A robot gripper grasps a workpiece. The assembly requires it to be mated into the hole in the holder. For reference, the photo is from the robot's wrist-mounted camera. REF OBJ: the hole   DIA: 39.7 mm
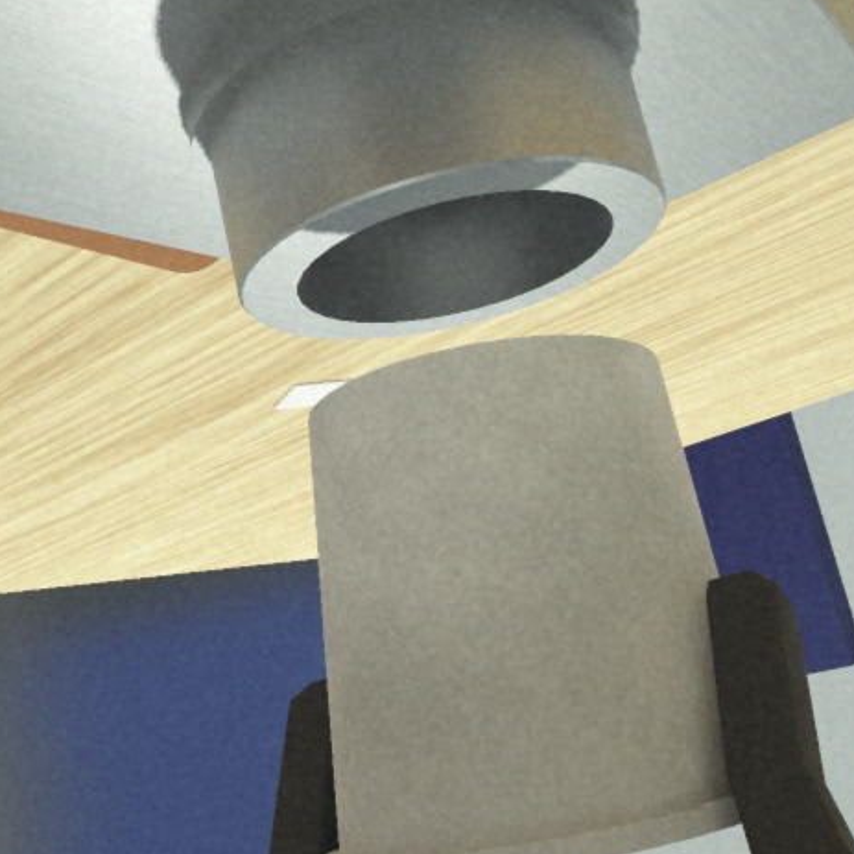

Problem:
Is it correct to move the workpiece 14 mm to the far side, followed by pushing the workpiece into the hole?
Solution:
No. Tilt the workpiece's back end 4 degrees right and 3 degrees to the far side, pivoting on its leading end. Then make that move, and guide it straight in.

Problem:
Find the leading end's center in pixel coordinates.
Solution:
(485, 398)

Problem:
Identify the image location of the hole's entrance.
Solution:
(457, 264)

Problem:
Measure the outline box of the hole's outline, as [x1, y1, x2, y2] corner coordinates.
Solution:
[298, 190, 612, 322]

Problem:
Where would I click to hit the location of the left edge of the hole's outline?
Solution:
(301, 302)

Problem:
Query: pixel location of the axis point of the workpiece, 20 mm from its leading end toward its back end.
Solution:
(518, 585)

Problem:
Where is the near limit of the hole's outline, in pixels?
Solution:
(442, 201)

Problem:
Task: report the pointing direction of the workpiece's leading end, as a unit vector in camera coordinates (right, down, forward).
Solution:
[-0.17, -0.95, 0.26]

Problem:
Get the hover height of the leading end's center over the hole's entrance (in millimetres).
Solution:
21 mm

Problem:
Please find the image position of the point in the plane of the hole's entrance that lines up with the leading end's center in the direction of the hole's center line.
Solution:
(442, 222)

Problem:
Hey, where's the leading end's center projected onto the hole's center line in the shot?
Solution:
(497, 423)

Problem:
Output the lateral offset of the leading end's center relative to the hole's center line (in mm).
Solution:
14 mm
